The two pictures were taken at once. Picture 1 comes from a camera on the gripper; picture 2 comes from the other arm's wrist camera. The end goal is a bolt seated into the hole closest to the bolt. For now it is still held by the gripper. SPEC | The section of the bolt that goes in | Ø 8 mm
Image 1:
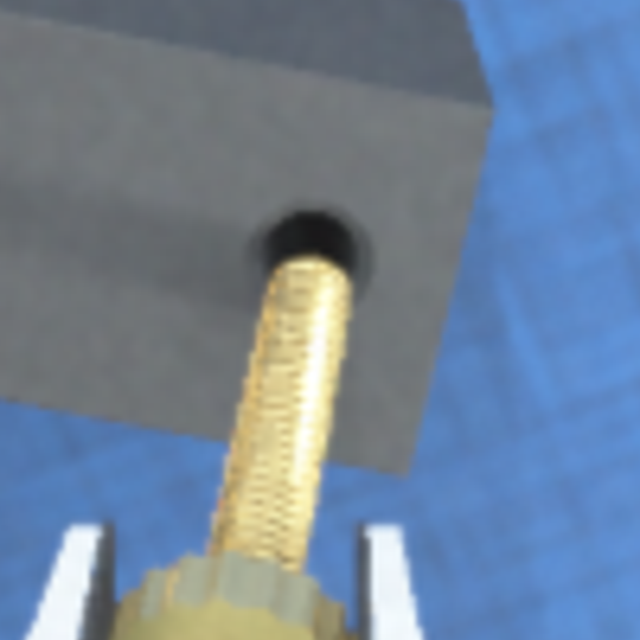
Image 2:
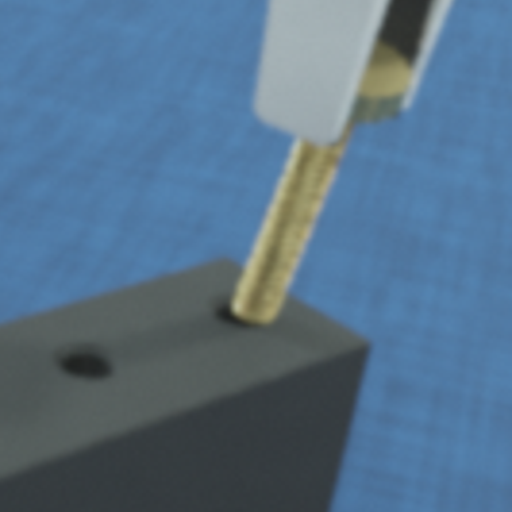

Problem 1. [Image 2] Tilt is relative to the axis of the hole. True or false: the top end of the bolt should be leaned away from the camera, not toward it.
True

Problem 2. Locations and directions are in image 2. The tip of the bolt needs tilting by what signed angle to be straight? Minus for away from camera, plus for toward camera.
+12°

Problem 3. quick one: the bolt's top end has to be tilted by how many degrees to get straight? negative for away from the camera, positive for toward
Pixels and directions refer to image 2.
-12°

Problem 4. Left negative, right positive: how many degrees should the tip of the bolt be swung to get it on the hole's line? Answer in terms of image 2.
8°

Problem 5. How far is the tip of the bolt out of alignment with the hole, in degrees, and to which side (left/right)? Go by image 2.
8 degrees, left

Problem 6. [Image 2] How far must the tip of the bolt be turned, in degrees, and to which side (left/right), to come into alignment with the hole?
8 degrees, right

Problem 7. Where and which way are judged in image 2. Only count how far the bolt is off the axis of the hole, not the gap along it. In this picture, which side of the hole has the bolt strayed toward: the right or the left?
It has strayed toward the right.

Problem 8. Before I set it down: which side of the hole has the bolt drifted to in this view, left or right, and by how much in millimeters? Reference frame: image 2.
Right, 2 millimeters

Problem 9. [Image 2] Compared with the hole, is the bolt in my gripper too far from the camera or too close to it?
It's too close to the camera.

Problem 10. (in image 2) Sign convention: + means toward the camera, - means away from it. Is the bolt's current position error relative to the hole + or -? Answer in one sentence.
The error is +.
